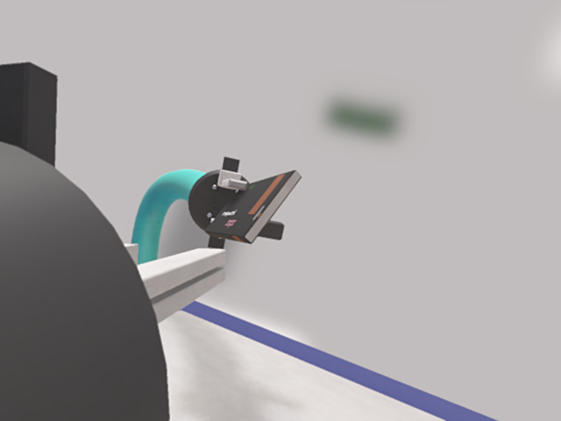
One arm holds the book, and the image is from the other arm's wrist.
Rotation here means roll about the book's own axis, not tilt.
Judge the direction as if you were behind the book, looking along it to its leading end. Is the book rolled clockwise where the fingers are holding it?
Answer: no
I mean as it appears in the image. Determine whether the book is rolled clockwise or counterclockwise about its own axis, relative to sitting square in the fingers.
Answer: clockwise
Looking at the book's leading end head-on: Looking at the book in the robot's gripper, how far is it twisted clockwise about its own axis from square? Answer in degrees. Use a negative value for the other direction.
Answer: 32
